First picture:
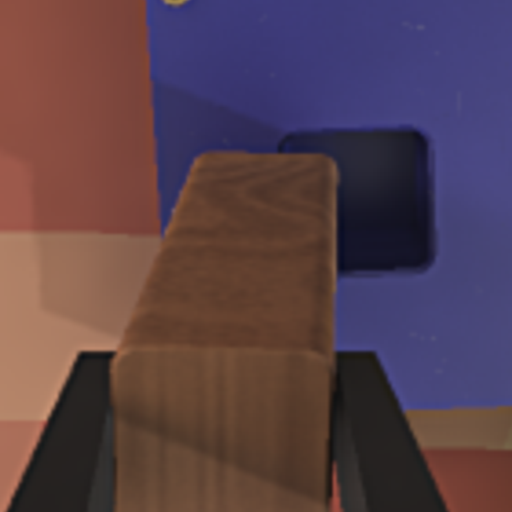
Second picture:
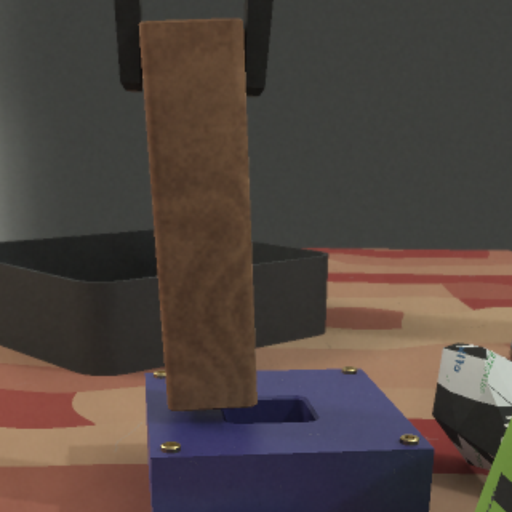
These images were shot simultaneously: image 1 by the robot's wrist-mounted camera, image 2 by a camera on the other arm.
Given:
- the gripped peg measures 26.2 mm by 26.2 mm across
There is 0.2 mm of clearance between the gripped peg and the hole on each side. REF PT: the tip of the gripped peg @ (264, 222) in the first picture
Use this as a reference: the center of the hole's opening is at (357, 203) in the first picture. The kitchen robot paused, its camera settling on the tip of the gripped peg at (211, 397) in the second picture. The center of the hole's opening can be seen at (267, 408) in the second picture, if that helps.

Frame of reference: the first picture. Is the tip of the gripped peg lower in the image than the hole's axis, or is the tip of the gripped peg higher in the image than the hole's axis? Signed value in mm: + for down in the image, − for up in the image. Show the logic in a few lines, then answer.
Tip at (264, 222), hole at (357, 203)
Gap along the axis ≈ 4.6 mm
Pushed straight in, it lands at (264, 215)
Its miss has a component of 13.0 px down in the image
Scale that way ≈ 5.25 px/mm
Offset = 13.0 / 5.25 = 2.5 mm
Answer: +2.5

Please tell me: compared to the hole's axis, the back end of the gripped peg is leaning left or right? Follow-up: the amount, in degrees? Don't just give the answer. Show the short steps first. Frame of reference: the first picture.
Tip at (264, 222)
50 mm back along its center line: (247, 312)
If it were straight, that would be at (263, 310)
The difference has a component of 16.1 px left
At about 6.67 px/mm, that's 16.1 / 6.67 = 2.4 mm
Its back end leans asin(2.4 / 50) = 3° that way, so its tip points right
Answer: Left, 3°
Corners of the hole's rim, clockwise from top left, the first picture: (281, 136), (428, 129), (431, 269), (288, 275)
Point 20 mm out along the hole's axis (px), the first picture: (363, 233)
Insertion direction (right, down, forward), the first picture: [0.03, -0.23, 0.97]
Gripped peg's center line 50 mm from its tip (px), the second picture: (202, 225)
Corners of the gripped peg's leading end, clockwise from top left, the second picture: (170, 388), (250, 383), (256, 407), (169, 412)
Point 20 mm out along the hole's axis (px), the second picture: (268, 344)
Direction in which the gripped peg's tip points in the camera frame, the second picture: [0.04, 0.92, 0.39]
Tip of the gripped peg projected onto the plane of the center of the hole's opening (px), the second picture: (212, 411)
